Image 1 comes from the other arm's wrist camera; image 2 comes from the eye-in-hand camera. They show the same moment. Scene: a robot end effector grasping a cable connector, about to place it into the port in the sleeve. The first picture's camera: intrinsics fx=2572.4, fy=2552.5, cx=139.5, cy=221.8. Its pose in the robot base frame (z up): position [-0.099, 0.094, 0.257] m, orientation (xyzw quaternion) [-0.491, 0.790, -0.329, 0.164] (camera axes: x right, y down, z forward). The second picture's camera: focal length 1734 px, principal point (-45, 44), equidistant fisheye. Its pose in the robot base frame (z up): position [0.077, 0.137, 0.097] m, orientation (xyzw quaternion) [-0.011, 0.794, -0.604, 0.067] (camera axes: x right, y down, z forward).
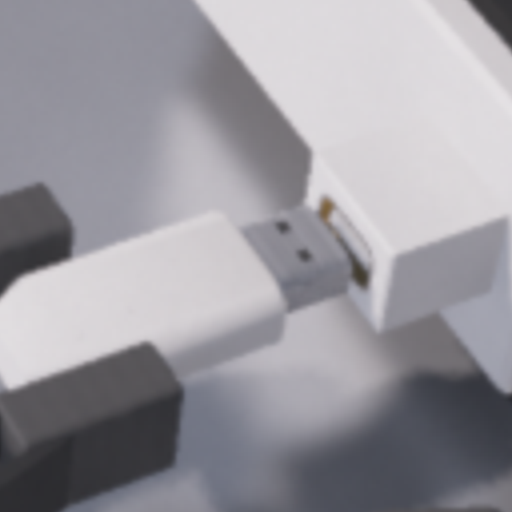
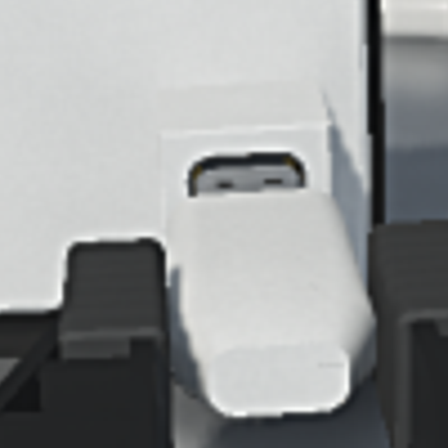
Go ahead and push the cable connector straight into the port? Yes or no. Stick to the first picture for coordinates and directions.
Yes. It's lined up and straight, so guide it straight in.
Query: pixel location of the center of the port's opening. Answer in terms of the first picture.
(344, 243)
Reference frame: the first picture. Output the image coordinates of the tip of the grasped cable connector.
(327, 247)
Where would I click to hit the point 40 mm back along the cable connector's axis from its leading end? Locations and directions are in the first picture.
(30, 354)
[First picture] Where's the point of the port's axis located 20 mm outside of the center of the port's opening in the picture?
(200, 294)
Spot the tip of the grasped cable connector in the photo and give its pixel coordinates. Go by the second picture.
(247, 197)
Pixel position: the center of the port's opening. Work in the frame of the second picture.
(247, 190)
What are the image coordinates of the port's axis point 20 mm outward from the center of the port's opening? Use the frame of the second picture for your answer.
(259, 262)
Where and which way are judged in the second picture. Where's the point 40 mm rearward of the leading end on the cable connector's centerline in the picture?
(276, 362)
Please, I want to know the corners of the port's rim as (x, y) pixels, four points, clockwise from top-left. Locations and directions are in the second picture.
(190, 161), (300, 154), (302, 219), (194, 226)
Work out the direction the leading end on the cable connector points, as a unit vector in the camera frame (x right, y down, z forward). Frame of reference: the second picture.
[0.10, -0.27, 0.96]
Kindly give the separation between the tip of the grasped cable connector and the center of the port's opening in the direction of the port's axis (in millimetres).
2.5 mm
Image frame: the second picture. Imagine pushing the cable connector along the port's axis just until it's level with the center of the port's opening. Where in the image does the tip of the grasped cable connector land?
(246, 189)
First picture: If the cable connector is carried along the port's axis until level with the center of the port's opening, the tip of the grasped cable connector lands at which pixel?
(344, 241)
